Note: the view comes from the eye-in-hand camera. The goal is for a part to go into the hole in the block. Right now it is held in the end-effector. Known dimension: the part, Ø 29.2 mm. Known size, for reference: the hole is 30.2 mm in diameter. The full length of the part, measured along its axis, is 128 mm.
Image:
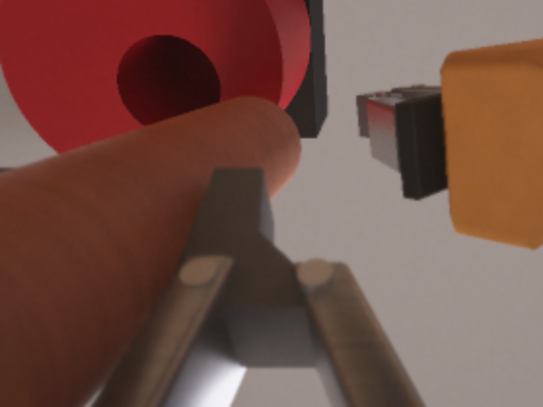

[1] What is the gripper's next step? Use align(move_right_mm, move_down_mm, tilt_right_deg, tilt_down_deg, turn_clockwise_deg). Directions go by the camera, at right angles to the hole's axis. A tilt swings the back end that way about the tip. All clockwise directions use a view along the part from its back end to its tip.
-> align(-25.0, -15.3, 0, 9, 0)
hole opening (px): (169, 86)
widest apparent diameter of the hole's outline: 109 px
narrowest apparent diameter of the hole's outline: 95 px
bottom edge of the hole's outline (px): (175, 135)
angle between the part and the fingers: 28.9°
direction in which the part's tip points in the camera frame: [0.00, -0.18, 0.98]
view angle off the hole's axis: 24.7°
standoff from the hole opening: 10 mm
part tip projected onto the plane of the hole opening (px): (258, 135)
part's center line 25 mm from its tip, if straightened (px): (226, 179)
